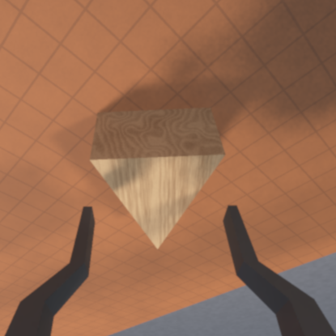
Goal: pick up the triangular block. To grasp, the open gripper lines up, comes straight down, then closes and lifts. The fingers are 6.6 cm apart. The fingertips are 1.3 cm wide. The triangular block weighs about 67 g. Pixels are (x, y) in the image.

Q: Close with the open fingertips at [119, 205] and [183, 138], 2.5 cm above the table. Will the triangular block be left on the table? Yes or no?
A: Yes
